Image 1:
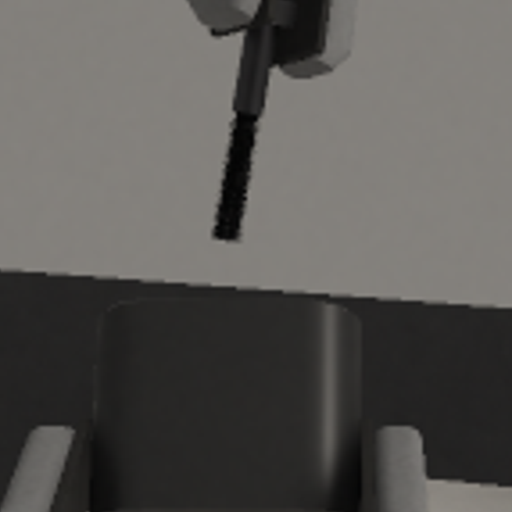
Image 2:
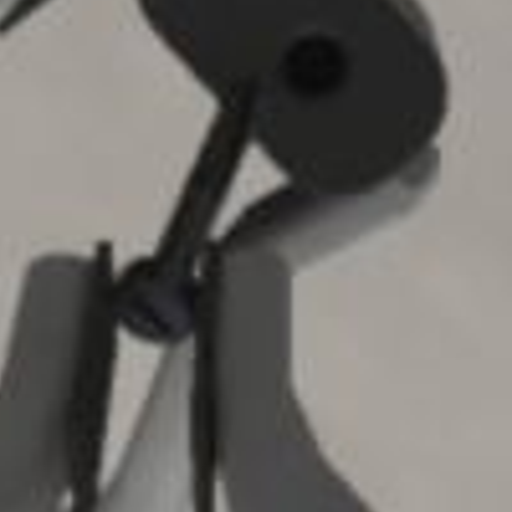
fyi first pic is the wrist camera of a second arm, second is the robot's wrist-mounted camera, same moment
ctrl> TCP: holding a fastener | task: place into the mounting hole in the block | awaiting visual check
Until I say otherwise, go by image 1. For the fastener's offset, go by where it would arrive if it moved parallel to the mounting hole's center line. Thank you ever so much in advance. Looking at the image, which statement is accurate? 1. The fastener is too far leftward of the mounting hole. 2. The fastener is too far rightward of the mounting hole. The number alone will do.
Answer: 1
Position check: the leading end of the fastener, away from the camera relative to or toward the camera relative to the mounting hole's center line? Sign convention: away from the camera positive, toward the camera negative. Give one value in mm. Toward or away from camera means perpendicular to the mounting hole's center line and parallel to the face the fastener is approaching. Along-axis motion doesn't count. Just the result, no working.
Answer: -3.3
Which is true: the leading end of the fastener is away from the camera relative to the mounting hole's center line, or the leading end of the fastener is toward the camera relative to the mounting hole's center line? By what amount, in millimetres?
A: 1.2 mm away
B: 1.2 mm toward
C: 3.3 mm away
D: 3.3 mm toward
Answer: D
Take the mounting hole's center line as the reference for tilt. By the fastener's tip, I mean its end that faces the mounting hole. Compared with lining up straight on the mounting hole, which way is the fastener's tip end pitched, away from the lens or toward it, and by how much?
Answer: Away from the lens, 31°
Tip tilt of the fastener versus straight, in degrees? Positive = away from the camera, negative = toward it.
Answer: +31°
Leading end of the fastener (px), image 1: (225, 239)
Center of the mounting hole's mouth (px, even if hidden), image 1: (256, 327)
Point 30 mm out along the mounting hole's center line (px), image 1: (260, 48)
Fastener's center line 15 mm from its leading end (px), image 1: (253, 77)
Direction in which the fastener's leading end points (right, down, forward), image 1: [-0.18, 0.96, 0.19]
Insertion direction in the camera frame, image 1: [0.00, 0.94, -0.33]
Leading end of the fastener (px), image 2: (249, 89)
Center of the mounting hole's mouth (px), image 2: (314, 66)
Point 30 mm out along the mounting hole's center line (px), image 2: (317, 160)
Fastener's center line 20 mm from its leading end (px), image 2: (162, 289)
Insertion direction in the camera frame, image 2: [-0.02, -0.25, 0.97]
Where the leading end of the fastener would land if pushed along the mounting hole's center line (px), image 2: (252, 69)
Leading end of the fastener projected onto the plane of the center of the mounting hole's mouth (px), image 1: (223, 313)
